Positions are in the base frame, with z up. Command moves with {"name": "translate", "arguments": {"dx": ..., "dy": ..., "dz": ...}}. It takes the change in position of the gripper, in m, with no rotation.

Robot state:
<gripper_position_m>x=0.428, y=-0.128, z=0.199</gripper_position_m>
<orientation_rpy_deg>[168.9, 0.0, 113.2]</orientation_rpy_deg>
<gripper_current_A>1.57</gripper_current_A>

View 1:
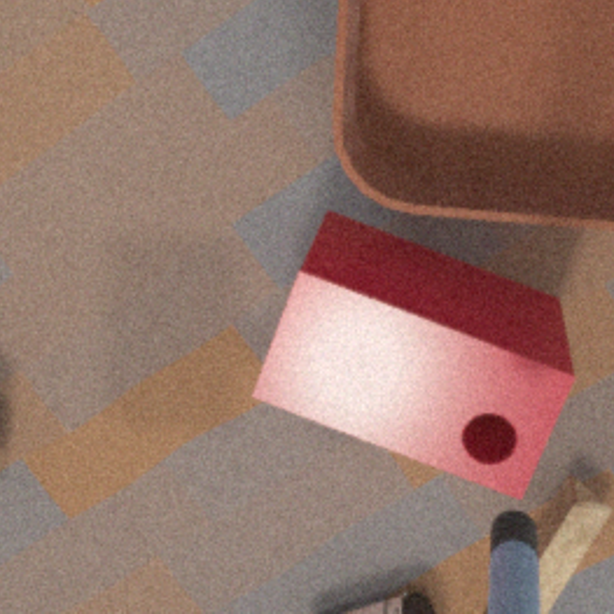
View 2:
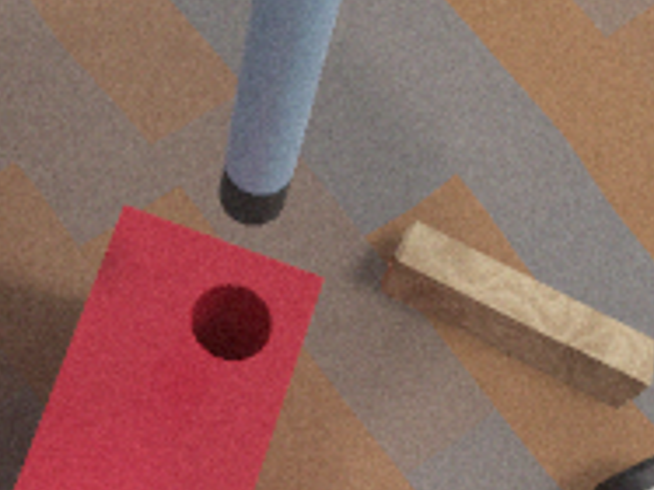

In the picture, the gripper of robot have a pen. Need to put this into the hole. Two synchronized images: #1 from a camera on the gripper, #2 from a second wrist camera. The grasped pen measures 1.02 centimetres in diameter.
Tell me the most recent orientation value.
[168.9, 0.0, 113.2]
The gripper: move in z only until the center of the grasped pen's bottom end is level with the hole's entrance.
{"name": "translate", "arguments": {"dx": 0.000, "dy": 0.000, "dz": -0.040}}
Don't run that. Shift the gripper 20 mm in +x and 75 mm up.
{"name": "translate", "arguments": {"dx": 0.020, "dy": 0.000, "dz": 0.075}}
